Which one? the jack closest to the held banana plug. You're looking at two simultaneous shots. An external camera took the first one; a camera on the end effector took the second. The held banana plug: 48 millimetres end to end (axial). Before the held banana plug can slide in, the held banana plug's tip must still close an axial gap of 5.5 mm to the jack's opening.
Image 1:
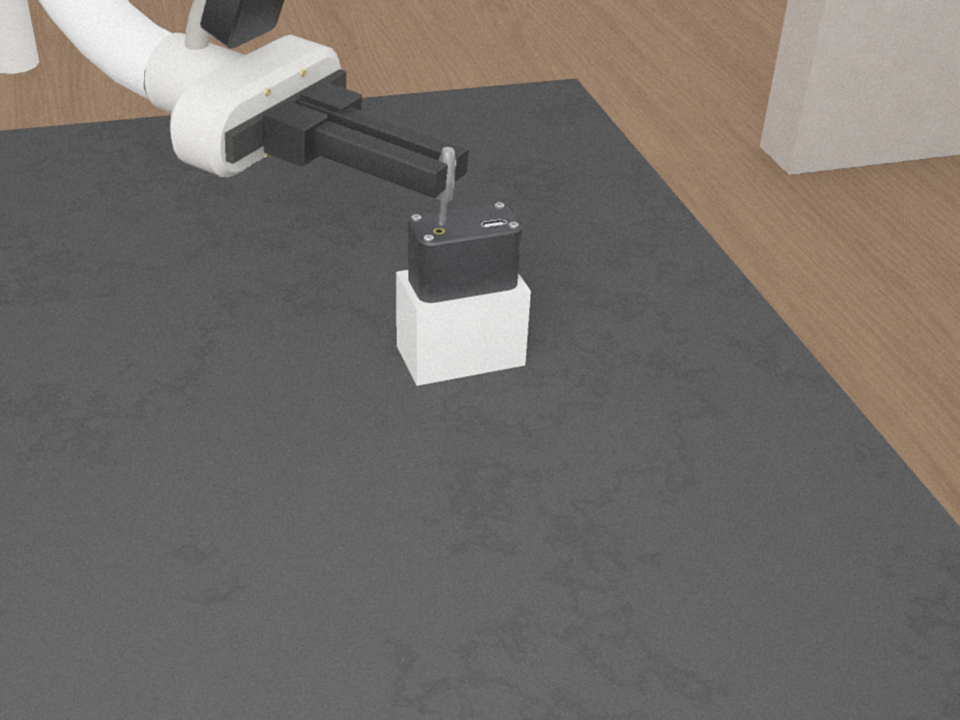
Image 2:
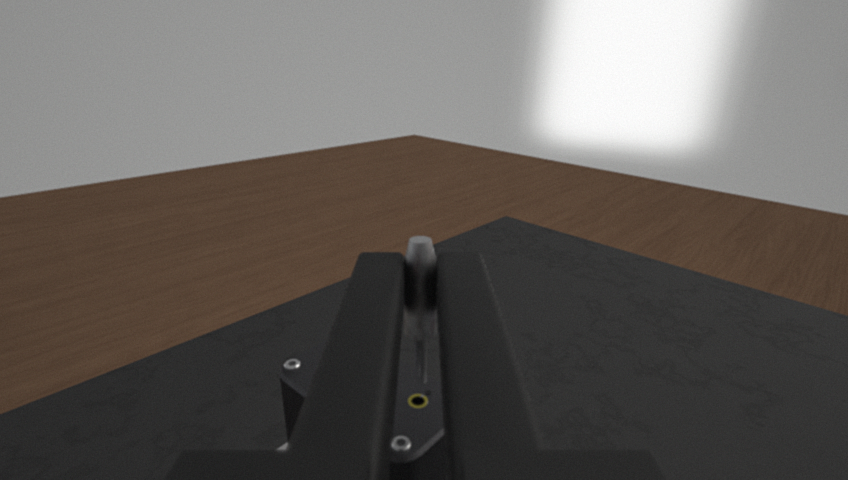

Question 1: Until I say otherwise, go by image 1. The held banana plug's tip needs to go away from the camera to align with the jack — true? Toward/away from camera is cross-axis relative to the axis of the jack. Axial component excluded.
yes
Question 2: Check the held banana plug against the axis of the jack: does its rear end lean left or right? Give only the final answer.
right
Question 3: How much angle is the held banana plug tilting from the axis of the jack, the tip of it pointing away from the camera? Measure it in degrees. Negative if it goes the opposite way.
0.6
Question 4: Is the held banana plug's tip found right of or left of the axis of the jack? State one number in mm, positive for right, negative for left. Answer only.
1.5
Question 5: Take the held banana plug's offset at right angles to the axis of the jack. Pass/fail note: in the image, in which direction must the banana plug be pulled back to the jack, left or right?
Left
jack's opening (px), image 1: (439, 231)
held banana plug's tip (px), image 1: (441, 224)
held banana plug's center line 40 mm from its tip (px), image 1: (447, 162)
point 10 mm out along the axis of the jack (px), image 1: (439, 216)
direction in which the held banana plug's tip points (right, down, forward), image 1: [-0.09, 0.79, 0.61]
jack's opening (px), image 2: (418, 400)
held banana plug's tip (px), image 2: (420, 382)
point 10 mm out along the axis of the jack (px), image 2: (418, 375)
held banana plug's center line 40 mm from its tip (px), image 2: (420, 264)
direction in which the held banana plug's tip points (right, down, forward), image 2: [0.00, 0.94, 0.33]
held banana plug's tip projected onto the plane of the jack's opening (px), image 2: (420, 396)
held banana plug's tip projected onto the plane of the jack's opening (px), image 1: (441, 232)
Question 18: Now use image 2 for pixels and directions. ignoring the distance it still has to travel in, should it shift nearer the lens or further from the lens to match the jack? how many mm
nearer the lens, 2.2 mm
